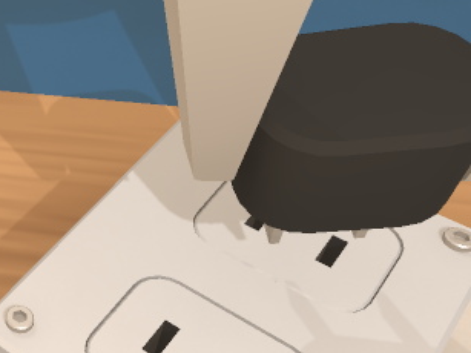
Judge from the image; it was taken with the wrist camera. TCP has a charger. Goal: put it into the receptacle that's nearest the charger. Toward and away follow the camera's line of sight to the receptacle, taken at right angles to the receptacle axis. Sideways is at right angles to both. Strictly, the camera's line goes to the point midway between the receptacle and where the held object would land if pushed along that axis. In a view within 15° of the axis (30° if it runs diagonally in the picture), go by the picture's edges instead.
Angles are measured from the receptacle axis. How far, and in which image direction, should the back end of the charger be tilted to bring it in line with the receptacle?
2° to the right

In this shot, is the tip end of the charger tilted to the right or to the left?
It's tilted to the right.

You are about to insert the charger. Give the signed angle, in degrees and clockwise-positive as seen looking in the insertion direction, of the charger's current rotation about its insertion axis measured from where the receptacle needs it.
-40°

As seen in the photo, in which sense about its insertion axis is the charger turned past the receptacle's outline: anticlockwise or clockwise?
anticlockwise

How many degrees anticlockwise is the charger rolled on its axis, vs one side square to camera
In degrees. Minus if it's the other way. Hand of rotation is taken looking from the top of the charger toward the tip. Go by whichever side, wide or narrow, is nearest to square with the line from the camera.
30

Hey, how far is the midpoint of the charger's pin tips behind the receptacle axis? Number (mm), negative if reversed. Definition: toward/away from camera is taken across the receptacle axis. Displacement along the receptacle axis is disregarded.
-6.1

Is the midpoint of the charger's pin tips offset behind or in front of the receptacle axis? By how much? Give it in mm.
in front, 6.1 mm

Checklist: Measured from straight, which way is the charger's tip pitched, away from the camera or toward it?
The tip is pitched 13° away from the camera.

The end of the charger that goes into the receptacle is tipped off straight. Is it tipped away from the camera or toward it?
away

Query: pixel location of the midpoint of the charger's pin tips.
[310, 225]

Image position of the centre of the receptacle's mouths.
[295, 233]

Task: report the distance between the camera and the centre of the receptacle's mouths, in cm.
16.2 cm

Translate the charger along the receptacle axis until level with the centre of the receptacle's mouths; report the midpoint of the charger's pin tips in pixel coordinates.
[294, 259]

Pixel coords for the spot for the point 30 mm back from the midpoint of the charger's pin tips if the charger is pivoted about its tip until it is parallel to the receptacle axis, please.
[377, 86]
